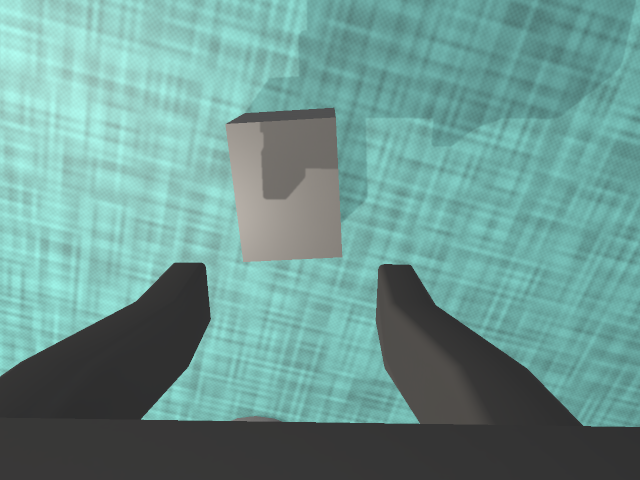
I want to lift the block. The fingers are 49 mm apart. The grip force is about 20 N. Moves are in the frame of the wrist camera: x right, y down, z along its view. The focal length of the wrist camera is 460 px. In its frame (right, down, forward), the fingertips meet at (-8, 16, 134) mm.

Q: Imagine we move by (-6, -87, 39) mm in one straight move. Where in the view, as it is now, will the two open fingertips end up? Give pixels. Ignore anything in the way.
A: (217, 51) and (348, 51)

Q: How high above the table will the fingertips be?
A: 38 mm

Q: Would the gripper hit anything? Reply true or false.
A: false

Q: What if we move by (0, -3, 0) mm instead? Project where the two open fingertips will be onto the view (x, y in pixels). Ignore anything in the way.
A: (208, 283) and (376, 284)

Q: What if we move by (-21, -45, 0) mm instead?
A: (137, 138) and (305, 138)

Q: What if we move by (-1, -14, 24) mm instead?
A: (221, 246) and (364, 247)

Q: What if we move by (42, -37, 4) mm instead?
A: (350, 168) and (514, 169)

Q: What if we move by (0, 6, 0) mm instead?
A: (208, 314) and (376, 316)

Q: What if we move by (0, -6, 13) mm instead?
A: (218, 269) and (371, 270)

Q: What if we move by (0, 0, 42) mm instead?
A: (235, 280) and (362, 281)

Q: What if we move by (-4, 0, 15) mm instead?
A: (207, 288) and (358, 289)
